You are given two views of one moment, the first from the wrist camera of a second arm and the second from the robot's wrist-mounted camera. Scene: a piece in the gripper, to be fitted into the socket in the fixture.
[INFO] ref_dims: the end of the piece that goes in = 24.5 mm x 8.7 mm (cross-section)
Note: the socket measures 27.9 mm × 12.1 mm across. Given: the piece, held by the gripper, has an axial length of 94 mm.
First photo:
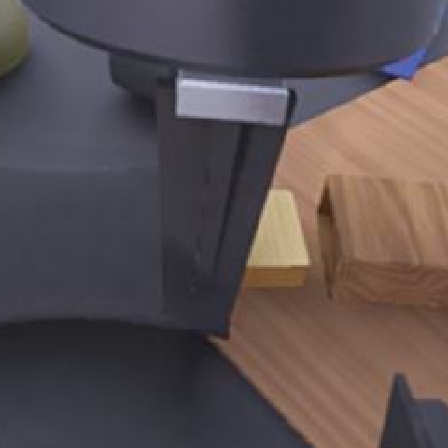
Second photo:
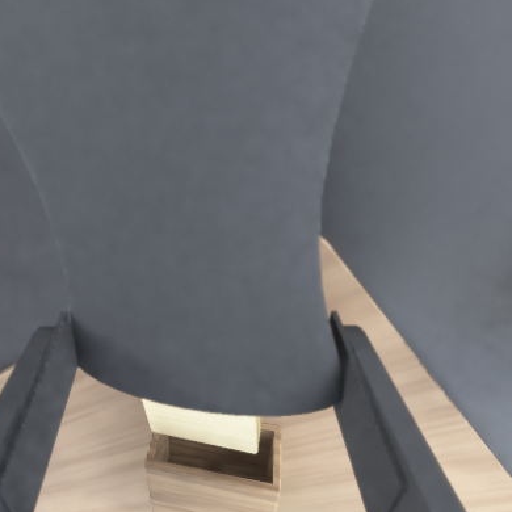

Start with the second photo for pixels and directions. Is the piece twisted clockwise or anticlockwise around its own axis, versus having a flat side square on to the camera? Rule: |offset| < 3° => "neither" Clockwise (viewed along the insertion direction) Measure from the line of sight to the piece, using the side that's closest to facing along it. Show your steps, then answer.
Across its leading end, its midline runs from (160, 415) to (257, 435)
Square to the camera, that would run from (158, 435) to (256, 414)
So it's rolled about 24° clockwise
Answer: Clockwise
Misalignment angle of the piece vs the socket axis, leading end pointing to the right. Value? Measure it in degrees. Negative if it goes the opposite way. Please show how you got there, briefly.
Leading end at (207, 425)
50 mm back along its center line: (177, 251)
If it were straight, that would be at (210, 254)
The difference has a component of 33.2 px to the left
At about 6.03 px/mm, that's 33.2 / 6.03 = 5.5 mm
Its tail end leans asin(5.5 / 50) = 6° that way, so its leading end points to the right
Answer: 6
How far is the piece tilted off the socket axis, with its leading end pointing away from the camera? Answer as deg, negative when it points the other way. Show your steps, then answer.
If it were straight, the piece would be seen about 29° from end-on
It's seen about 31° from end-on
Its tail end leans 31 - 29 = 2° further from the camera, so its leading end points nearer to the camera
Answer: -2
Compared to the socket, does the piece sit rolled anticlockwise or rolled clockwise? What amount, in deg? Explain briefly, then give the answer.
Across its leading end, its midline runs from (160, 415) to (257, 435)
Matched to the socket, that would run from (159, 419) to (258, 431)
So it's rolled about 4° clockwise
Answer: Clockwise, 4°
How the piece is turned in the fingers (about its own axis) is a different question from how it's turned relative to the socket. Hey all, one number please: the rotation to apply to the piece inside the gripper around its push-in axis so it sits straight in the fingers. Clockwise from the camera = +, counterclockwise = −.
-15°
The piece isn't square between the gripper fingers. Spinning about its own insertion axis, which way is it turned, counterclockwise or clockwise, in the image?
clockwise
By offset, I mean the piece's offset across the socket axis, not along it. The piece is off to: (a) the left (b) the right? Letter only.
a
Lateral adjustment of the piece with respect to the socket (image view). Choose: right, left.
Right
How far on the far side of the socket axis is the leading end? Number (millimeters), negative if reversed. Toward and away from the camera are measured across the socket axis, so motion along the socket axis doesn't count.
0.1
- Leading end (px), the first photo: (296, 237)
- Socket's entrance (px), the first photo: (327, 234)
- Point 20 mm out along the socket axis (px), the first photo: (250, 228)
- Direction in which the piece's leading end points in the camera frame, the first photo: [0.99, 0.00, 0.12]
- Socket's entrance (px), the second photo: (215, 444)
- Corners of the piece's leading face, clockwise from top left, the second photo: (166, 400), (260, 417), (255, 453), (154, 432)
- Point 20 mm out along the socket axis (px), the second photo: (217, 395)
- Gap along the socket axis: 8.2 mm
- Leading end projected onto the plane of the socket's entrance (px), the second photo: (207, 443)
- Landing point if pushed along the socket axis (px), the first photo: (328, 239)
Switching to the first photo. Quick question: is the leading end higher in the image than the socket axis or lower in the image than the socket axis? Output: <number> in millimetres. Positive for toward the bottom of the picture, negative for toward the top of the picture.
1.3
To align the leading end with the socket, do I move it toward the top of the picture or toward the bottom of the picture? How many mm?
Up, 1.3 mm
